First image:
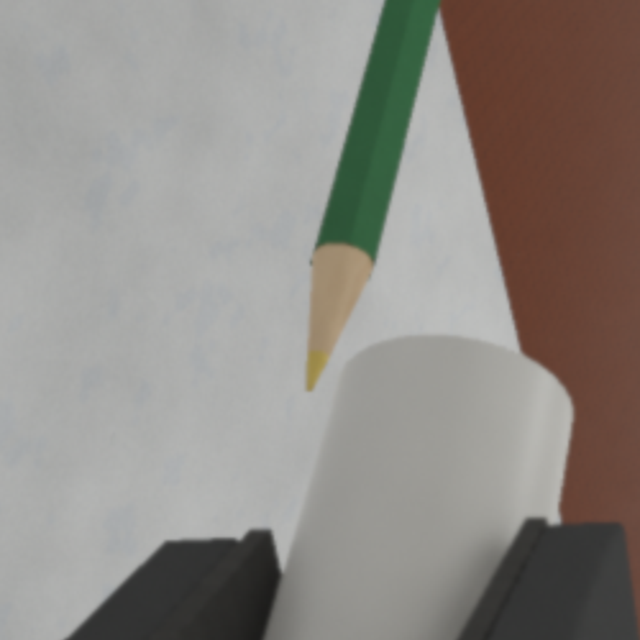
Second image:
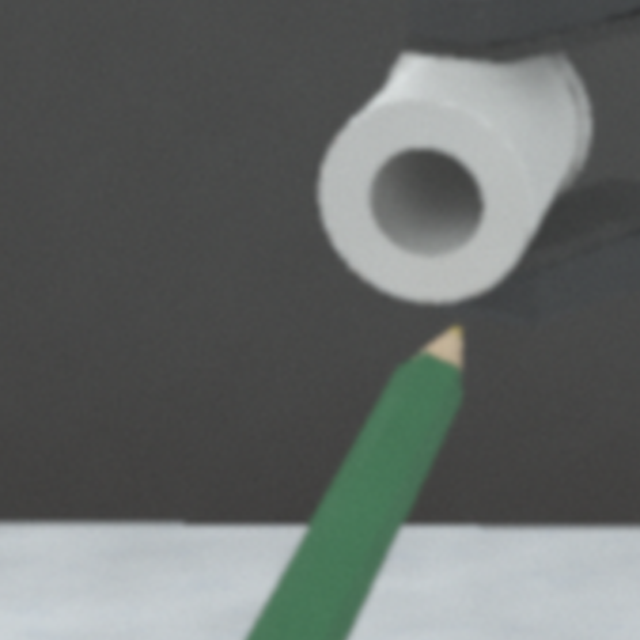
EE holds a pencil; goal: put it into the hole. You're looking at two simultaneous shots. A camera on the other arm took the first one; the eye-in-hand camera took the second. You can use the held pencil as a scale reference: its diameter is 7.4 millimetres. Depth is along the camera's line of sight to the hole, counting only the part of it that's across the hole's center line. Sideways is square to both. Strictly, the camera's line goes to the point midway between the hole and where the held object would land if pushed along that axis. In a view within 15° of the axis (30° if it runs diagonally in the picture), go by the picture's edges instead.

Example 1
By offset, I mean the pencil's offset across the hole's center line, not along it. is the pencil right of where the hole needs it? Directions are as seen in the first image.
no

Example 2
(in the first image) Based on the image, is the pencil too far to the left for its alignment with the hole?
Yes

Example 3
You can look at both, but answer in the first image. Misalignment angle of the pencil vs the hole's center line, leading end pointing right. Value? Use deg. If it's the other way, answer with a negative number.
1

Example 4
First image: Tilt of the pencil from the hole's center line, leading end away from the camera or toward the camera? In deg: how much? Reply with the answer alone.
toward, 1 deg
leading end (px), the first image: (309, 390)
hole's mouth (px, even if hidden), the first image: (458, 399)
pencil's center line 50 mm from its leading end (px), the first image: (394, 68)
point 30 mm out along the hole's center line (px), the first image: (503, 193)
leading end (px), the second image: (457, 329)
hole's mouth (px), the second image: (426, 202)
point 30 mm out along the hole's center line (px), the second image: (372, 274)
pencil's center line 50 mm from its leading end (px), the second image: (369, 500)
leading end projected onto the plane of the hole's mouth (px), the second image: (458, 328)
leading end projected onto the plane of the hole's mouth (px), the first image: (308, 393)

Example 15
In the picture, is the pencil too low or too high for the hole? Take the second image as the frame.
It's too low in the picture.

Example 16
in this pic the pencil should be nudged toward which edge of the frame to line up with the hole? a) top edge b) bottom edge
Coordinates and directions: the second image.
a

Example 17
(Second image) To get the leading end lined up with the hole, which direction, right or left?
left
